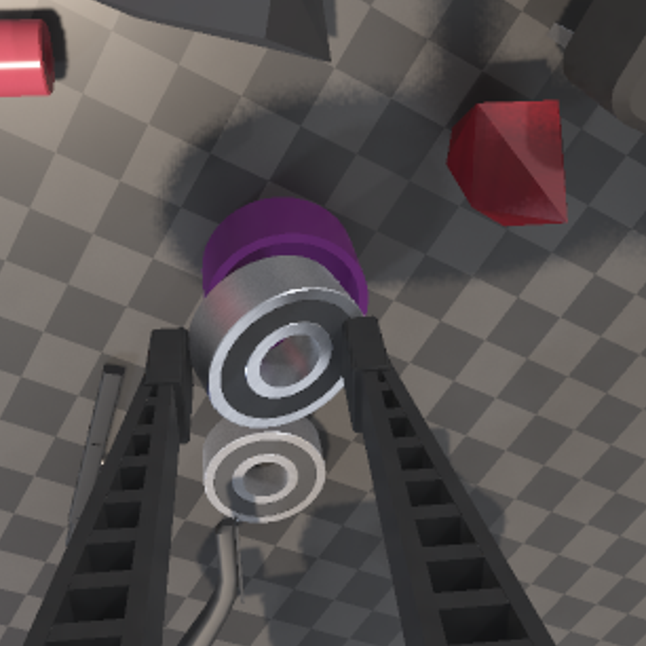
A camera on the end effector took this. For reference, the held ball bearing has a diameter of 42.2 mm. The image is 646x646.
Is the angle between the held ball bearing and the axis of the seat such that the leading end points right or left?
Left
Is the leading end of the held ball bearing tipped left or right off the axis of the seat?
Left
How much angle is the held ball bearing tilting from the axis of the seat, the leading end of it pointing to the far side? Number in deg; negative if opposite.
-8
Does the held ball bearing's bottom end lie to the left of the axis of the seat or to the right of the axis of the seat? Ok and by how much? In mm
6.6 mm left
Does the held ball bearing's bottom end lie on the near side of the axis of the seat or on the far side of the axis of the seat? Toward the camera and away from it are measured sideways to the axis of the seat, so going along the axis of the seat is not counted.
Near side
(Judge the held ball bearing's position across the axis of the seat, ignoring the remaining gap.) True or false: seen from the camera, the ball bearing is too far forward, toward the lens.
True
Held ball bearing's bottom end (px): [266, 326]
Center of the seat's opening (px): [287, 306]
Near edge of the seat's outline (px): [275, 244]
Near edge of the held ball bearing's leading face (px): [256, 261]
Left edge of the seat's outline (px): [215, 320]
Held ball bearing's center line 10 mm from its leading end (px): [282, 350]
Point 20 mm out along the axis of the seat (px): [296, 346]
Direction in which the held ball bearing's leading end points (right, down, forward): [-0.44, -0.54, 0.72]
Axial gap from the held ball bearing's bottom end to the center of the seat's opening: 29.2 mm
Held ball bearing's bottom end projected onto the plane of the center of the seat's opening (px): [256, 268]
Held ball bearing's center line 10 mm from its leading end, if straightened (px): [270, 349]
